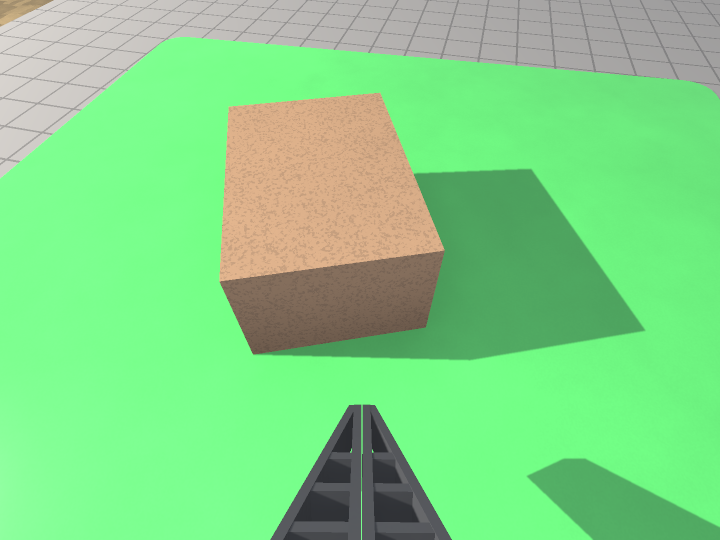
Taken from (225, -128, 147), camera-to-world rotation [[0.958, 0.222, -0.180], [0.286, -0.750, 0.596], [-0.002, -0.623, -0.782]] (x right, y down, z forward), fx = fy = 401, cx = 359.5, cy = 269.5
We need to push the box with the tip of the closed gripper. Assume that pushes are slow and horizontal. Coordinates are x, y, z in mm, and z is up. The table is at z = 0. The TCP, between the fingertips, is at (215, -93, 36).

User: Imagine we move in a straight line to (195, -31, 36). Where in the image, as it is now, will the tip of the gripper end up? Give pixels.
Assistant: (358, 243)

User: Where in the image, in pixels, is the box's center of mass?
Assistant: (322, 211)

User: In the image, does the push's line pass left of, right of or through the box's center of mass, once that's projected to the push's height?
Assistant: Right of it

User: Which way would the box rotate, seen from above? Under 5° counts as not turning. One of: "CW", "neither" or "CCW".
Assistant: CCW

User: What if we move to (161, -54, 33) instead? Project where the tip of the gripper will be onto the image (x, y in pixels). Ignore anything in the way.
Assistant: (248, 275)

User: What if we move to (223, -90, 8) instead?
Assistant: (387, 446)

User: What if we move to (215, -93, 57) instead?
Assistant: (362, 391)

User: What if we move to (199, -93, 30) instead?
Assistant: (309, 410)

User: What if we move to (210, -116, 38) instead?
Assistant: (314, 507)

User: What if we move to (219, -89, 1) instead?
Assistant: (377, 445)
